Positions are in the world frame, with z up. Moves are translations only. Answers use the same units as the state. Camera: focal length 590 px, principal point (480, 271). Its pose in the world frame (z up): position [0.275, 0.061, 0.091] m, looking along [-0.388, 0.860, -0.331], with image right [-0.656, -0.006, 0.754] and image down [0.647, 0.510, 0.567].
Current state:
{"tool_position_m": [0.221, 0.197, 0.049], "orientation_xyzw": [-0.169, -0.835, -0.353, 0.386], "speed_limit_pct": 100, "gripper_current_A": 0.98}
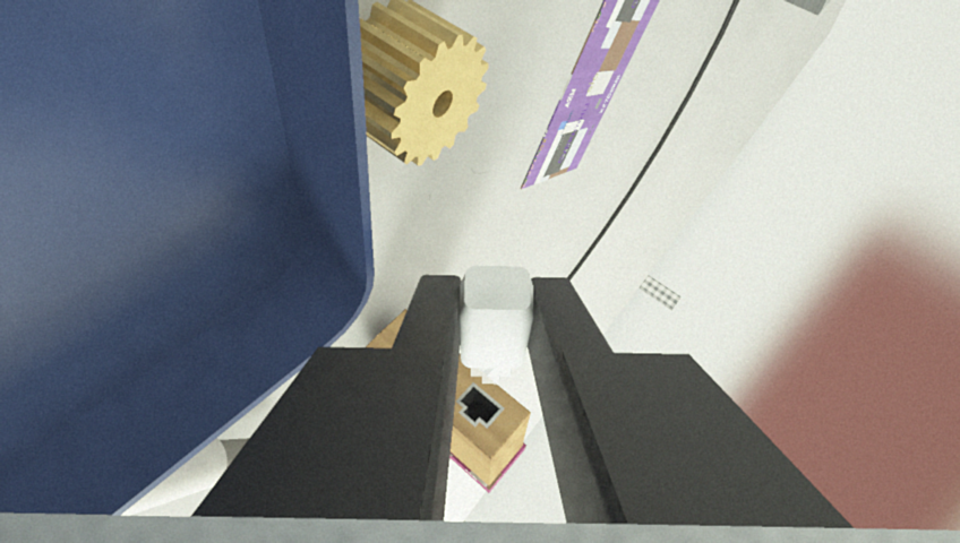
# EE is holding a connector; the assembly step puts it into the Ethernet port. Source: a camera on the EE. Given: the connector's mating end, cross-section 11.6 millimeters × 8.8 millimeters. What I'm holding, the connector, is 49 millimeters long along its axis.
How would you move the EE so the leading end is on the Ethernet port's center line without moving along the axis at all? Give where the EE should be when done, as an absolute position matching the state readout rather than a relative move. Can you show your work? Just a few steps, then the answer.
Now at [0.221, 0.197, 0.049]
Move by [0.004, 0.000, -0.001]
x: 0.221 + 0.004 = 0.225
y: 0.197 + 0.000 = 0.197
z: 0.049 - 0.001 = 0.048
So: [0.225, 0.197, 0.048]
